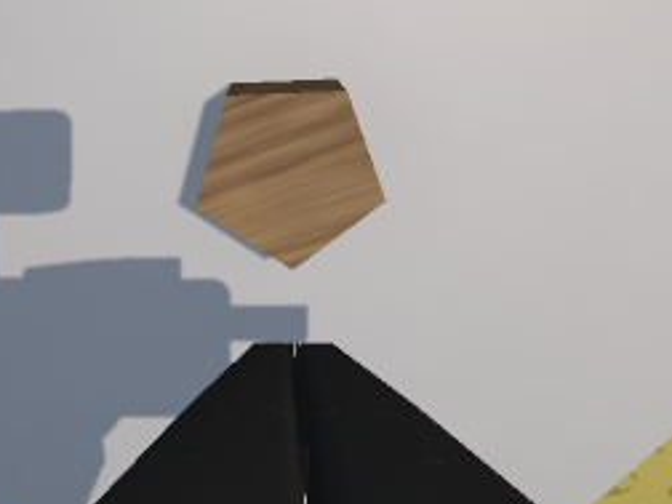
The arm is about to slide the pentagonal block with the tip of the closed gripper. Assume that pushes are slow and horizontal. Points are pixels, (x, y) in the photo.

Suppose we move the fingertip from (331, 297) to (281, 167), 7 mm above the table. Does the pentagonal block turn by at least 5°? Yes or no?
Yes
